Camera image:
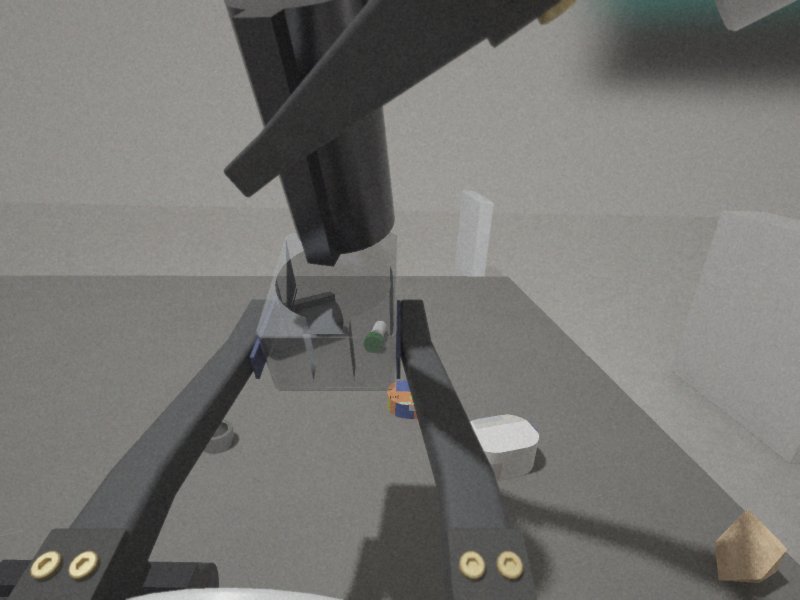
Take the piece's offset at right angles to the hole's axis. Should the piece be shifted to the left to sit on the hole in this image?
Yes

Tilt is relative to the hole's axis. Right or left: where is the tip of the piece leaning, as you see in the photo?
right

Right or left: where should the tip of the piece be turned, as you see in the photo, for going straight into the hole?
left

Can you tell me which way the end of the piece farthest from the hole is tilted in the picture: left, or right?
Left

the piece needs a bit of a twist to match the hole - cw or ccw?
ccw

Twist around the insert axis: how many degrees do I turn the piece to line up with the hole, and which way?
15°, counterclockwise

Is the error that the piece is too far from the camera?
Yes
